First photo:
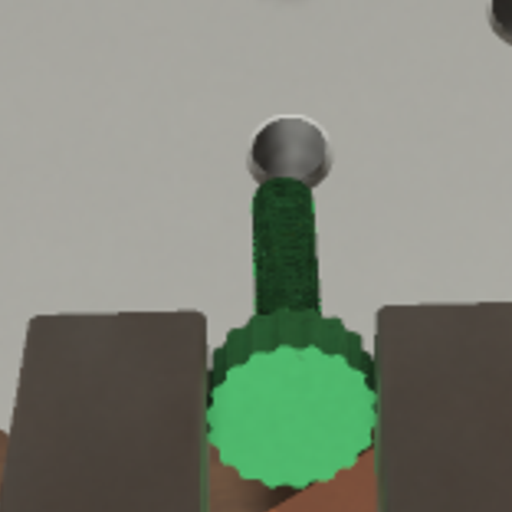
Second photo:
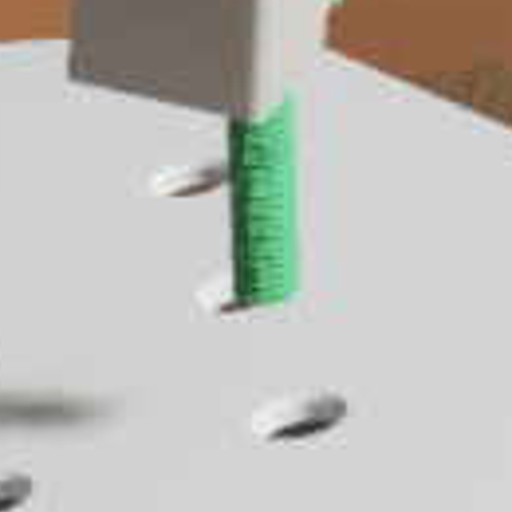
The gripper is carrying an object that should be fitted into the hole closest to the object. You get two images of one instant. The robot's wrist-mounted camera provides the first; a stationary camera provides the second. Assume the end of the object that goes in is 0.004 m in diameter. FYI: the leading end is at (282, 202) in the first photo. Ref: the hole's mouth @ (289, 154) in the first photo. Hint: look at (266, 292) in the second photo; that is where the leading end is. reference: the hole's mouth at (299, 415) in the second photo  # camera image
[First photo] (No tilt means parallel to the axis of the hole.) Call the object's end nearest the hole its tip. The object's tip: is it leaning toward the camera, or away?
toward
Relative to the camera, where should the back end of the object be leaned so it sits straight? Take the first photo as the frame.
Toward the camera
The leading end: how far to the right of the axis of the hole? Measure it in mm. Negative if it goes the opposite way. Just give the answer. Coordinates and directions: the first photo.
0
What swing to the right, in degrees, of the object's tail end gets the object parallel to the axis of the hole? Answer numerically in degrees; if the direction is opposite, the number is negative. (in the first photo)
-1
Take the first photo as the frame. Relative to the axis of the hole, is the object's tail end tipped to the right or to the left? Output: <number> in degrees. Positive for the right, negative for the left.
+1
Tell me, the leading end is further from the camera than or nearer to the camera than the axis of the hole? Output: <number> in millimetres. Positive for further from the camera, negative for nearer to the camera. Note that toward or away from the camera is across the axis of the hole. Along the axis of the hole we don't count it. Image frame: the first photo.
0
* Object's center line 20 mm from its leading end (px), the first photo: (291, 391)
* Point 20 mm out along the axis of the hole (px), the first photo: (290, 292)
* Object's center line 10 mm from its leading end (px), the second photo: (261, 134)
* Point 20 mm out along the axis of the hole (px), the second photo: (243, 103)
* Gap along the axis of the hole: 8 mm
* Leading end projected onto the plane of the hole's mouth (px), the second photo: (289, 419)
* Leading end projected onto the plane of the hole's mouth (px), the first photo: (282, 148)
